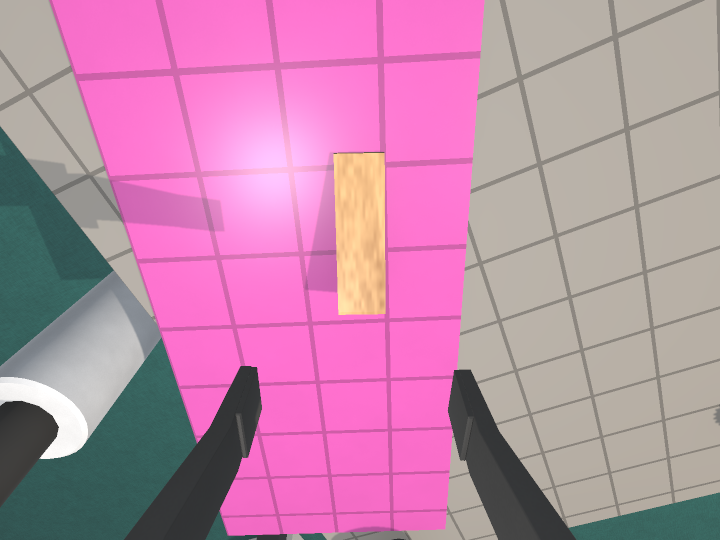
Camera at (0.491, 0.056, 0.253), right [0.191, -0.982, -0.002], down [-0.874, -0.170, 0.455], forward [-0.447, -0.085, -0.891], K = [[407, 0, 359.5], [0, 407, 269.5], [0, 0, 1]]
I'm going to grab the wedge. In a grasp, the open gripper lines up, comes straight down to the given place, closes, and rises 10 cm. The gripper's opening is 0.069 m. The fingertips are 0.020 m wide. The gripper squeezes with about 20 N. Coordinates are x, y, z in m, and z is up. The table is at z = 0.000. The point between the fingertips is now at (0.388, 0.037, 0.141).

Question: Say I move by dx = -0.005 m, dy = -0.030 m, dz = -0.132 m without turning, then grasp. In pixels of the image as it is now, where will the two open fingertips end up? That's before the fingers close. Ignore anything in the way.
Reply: (348, 257) and (452, 259)

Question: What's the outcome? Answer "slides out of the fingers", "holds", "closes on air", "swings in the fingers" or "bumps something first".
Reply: bumps something first

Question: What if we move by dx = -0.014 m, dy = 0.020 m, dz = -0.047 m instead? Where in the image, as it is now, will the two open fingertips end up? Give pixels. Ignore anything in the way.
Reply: (236, 332) and (381, 334)

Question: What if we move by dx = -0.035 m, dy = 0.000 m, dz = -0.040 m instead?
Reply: (272, 381) and (413, 383)

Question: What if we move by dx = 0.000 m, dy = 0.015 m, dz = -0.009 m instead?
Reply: (225, 365) and (408, 367)

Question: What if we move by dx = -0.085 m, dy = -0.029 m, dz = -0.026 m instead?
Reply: (313, 481) and (446, 483)

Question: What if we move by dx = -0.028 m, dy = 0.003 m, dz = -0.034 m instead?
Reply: (265, 378) and (413, 380)

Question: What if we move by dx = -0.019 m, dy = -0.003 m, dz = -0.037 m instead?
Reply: (280, 363) and (428, 365)

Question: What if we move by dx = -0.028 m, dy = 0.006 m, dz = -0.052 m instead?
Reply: (266, 353) and (403, 355)
